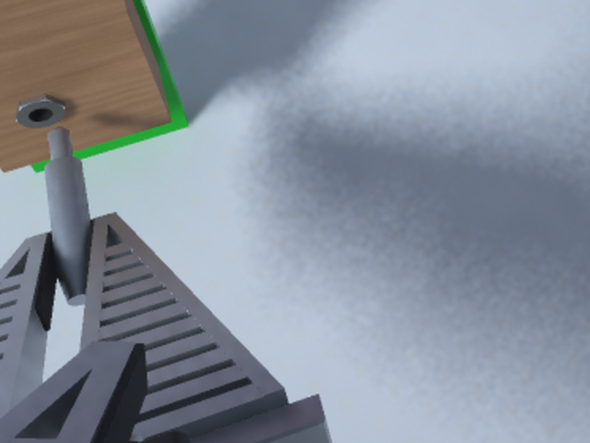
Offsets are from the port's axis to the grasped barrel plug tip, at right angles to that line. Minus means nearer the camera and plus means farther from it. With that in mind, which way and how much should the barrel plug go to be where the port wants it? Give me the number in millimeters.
-2.4 mm
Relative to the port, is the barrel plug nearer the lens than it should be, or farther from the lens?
Farther
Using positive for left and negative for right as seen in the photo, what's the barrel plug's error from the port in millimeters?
-3.9 mm
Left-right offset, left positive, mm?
-3.9 mm
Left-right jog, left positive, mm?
3.9 mm
